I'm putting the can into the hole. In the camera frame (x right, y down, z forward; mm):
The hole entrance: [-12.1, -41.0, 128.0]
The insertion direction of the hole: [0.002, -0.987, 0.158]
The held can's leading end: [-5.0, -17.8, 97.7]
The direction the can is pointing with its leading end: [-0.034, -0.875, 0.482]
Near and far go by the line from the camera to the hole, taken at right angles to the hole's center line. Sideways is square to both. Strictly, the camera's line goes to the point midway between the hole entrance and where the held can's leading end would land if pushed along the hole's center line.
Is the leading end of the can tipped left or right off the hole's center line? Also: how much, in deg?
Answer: 0°
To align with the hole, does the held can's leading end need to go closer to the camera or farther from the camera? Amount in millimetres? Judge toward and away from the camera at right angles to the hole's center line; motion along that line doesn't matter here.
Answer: Farther, 26.8 mm
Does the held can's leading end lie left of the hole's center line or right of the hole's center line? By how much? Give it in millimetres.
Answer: Right, 5.0 mm
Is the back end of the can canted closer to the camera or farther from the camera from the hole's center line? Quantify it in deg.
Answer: Closer, 20°
